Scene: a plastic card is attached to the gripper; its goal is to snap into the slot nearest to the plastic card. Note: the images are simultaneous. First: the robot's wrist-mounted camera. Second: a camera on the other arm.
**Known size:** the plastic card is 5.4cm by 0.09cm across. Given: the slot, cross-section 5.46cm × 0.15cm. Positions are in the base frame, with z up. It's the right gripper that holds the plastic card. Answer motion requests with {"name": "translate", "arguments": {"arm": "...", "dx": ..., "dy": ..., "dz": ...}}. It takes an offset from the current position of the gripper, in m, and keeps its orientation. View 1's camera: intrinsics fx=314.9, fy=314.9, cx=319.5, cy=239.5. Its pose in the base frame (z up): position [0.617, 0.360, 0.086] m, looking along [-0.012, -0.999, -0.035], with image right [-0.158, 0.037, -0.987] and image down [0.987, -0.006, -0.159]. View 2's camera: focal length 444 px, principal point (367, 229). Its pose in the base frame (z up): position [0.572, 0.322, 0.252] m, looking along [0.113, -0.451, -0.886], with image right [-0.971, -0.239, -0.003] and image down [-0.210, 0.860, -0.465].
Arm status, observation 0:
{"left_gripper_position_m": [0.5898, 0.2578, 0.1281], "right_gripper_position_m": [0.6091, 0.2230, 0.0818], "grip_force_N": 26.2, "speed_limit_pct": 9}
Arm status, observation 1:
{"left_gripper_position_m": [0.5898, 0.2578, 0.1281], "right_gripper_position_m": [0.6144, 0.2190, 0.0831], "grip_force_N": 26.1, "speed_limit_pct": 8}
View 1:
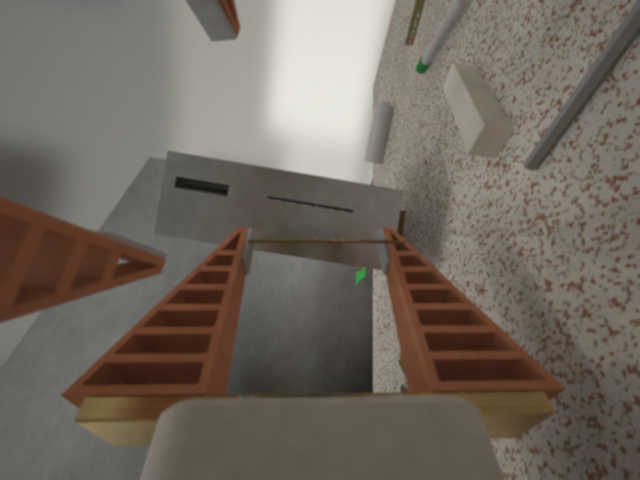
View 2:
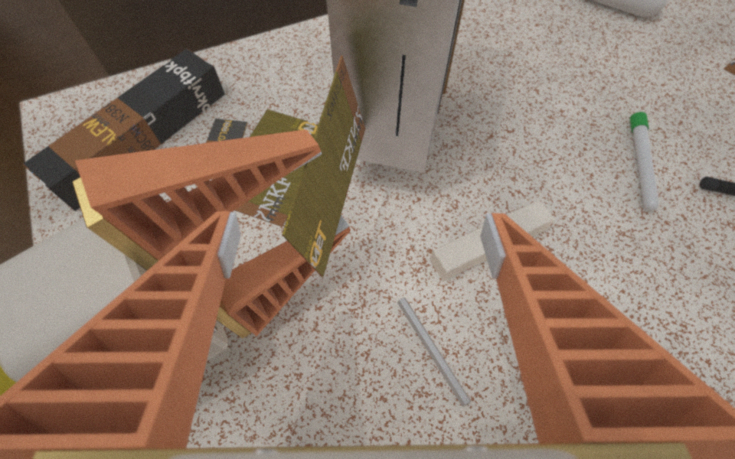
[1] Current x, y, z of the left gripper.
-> [0.5898, 0.2578, 0.1281]

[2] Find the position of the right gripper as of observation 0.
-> [0.6091, 0.2230, 0.0818]

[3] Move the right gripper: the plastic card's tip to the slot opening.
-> {"name": "translate", "arguments": {"arm": "right", "dx": -0.0221, "dy": -0.0033, "dz": -0.0010}}

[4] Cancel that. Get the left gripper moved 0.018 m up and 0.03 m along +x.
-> {"name": "translate", "arguments": {"arm": "left", "dx": 0.0300, "dy": 0.0000, "dz": 0.0180}}
